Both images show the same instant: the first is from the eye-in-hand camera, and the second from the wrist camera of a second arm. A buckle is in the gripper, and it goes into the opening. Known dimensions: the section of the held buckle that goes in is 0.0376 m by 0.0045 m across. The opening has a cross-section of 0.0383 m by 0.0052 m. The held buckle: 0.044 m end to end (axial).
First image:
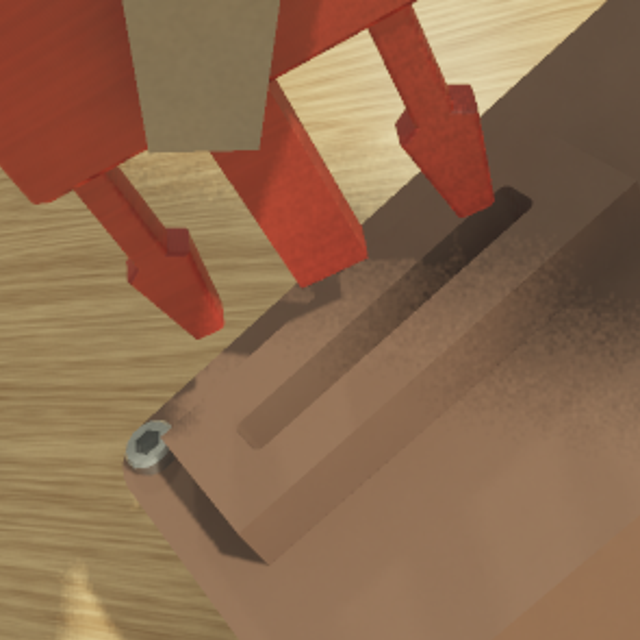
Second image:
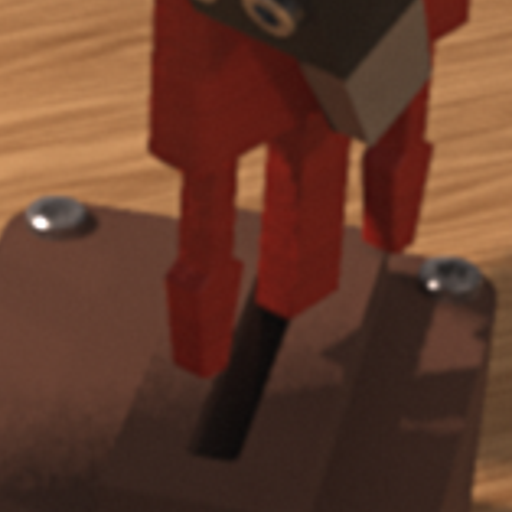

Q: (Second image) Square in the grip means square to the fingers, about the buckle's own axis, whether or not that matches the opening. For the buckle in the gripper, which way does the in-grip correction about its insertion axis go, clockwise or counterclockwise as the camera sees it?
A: clockwise
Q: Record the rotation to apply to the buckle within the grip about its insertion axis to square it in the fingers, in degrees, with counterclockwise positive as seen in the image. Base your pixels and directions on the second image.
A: -3°
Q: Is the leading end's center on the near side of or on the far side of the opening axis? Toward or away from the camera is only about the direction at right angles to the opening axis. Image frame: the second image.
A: Near side
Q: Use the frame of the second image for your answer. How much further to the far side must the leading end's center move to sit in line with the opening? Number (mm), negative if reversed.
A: 0.6
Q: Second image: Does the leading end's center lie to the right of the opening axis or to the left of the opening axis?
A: Right
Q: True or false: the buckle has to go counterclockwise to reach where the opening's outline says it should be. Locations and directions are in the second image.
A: True.
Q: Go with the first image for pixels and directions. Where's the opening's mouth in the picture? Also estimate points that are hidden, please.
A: (380, 318)
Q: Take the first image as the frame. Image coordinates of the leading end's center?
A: (333, 261)
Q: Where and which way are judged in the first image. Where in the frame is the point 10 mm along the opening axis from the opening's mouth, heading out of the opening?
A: (342, 256)
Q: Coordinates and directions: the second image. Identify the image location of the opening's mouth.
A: (253, 349)
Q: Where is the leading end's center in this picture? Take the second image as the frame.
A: (297, 300)
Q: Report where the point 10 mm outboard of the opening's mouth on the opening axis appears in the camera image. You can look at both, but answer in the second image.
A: (258, 266)
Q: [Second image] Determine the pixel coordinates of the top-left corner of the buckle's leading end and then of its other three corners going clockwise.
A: (168, 362), (382, 225), (417, 241), (205, 380)
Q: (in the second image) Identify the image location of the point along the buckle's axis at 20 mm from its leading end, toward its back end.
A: (310, 126)
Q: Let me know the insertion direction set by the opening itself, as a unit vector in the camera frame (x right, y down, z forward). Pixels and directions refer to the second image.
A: [0.01, 0.81, 0.59]
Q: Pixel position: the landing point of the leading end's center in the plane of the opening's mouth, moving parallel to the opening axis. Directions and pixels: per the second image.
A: (292, 355)
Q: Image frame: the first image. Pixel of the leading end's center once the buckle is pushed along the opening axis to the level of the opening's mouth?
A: (359, 302)
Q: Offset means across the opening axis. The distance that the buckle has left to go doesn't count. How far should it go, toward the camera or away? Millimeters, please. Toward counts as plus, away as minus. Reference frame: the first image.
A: +4.0 mm
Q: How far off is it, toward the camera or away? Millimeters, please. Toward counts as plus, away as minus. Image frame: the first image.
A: -4.0 mm
